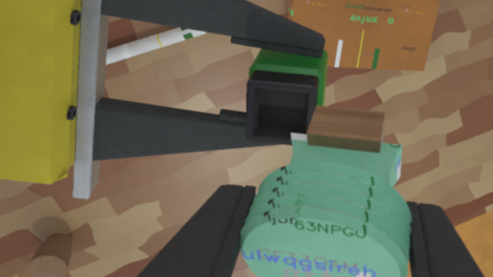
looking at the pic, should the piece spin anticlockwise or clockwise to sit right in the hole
clockwise
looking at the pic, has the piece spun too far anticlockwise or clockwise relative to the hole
anticlockwise
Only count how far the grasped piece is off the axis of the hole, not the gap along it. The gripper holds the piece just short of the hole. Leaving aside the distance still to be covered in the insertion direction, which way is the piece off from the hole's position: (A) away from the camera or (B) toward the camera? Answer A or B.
B
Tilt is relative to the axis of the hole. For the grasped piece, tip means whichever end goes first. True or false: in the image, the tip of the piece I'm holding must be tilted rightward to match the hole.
False
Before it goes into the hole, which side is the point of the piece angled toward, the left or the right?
It's angled toward the right.
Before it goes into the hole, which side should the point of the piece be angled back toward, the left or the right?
It should be angled back toward the left.
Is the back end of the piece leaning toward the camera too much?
No
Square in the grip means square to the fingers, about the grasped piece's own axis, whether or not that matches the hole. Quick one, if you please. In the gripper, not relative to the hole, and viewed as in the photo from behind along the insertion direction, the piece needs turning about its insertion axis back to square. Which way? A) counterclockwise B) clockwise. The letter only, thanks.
B
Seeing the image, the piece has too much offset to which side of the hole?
The right
